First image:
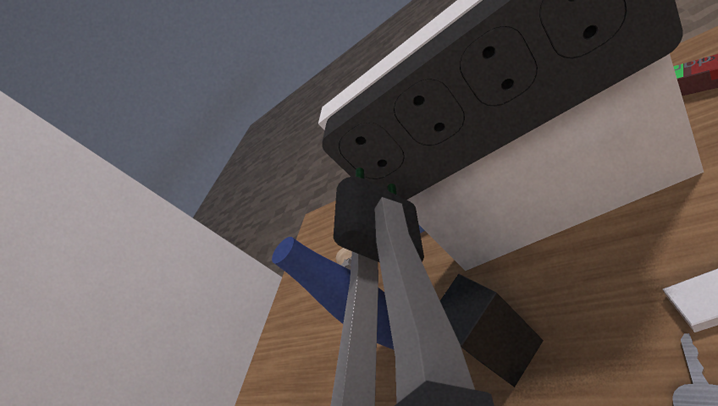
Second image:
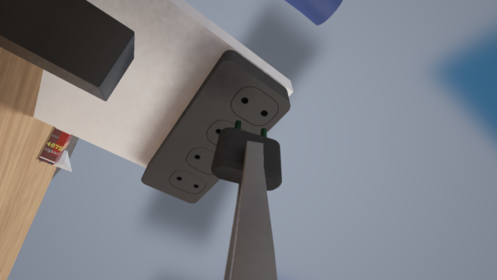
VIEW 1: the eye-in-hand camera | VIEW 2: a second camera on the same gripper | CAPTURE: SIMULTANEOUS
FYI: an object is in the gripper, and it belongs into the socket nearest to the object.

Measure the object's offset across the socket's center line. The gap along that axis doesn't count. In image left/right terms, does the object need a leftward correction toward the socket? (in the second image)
No
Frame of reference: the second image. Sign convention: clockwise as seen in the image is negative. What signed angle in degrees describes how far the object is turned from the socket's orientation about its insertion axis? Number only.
19
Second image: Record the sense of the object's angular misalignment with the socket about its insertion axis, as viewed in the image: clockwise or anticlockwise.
anticlockwise
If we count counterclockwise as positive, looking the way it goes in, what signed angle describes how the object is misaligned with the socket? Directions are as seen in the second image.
19°
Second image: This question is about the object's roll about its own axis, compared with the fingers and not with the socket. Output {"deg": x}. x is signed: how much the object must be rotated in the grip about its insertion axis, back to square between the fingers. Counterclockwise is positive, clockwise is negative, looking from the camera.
{"deg": 8}
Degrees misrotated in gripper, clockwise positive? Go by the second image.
+8°
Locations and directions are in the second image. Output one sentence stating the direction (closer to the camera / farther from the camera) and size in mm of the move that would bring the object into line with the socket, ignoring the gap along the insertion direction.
Move it 1.0 mm closer to the camera.
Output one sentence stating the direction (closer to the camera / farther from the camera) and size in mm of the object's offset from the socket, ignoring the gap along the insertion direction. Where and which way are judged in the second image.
The object is 1.0 mm farther from the camera.
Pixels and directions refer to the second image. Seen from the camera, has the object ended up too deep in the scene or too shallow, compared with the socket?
Too deep
